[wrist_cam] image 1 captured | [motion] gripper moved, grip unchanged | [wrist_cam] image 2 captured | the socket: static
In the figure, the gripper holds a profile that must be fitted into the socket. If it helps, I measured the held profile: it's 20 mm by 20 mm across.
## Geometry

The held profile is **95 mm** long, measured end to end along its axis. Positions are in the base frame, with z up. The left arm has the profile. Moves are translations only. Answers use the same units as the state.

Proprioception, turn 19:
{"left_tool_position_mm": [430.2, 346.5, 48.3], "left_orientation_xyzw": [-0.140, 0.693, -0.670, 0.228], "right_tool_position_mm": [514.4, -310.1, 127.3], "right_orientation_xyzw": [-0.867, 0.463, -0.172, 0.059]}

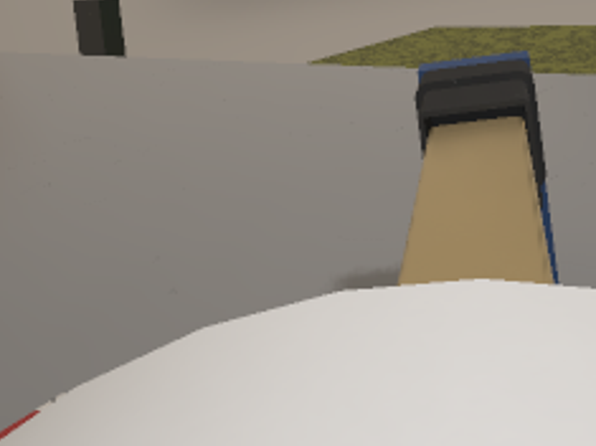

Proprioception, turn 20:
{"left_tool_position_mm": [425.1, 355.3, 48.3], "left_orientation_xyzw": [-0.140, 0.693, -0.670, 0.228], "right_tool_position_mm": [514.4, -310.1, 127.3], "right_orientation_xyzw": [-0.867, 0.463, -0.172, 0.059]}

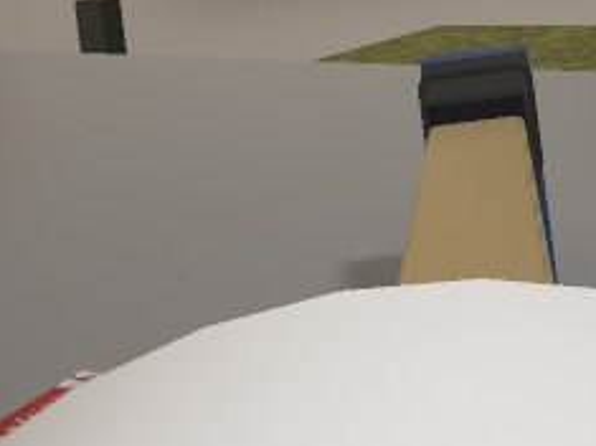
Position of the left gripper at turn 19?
[430.2, 346.5, 48.3]

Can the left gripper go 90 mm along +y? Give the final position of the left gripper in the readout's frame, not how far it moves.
[425.1, 445.3, 48.3]
